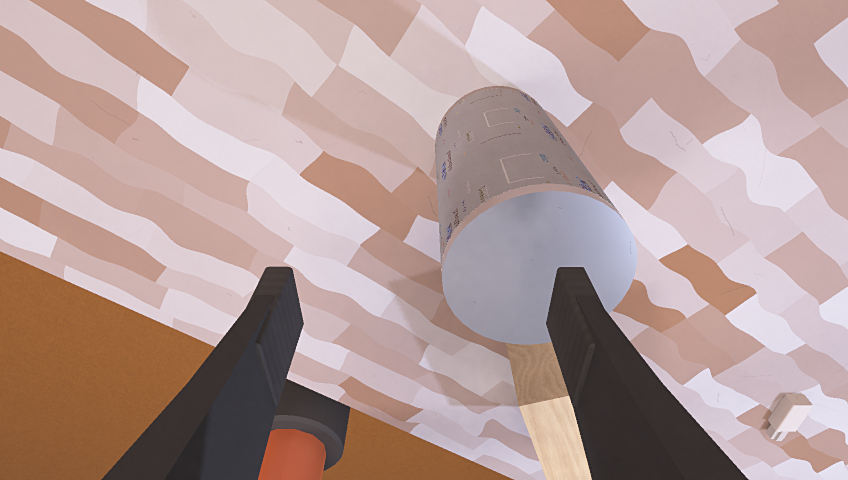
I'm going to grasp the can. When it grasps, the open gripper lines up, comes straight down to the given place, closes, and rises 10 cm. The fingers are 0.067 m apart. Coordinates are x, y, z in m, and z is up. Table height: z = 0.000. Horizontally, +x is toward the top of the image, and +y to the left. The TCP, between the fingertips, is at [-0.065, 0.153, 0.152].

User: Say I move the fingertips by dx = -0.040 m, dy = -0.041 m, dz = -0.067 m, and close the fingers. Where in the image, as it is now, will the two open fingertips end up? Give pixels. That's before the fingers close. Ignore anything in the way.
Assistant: [441, 265] and [593, 265]

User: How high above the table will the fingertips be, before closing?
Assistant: 0.085 m

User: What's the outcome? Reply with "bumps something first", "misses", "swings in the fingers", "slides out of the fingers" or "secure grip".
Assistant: secure grip

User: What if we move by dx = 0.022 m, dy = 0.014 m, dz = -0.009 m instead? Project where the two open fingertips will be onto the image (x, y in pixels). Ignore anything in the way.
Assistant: [239, 205] and [501, 205]

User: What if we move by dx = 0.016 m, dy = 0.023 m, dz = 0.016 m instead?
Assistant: [165, 287] and [475, 287]

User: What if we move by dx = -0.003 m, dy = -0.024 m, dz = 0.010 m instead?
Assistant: [388, 333] and [655, 333]

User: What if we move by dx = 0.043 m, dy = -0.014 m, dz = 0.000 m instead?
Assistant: [332, 143] and [647, 143]
